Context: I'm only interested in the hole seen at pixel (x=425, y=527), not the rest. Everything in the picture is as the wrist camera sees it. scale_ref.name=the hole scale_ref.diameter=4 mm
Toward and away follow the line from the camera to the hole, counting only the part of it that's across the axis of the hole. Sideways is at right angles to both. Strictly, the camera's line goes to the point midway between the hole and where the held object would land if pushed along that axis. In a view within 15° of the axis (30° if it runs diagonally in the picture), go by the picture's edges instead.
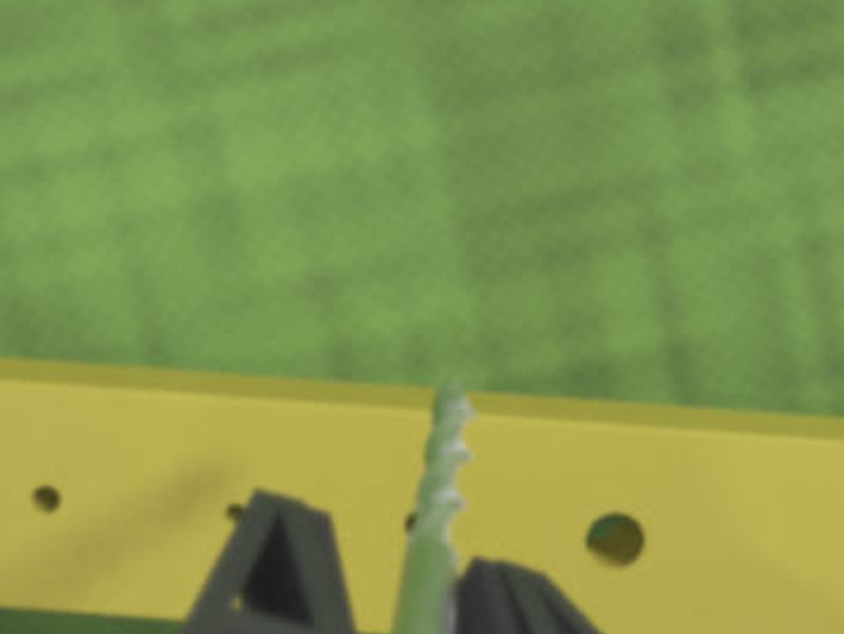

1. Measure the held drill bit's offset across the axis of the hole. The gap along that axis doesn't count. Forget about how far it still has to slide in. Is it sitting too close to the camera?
Yes
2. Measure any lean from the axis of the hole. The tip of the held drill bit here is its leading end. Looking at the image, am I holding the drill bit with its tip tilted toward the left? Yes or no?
No
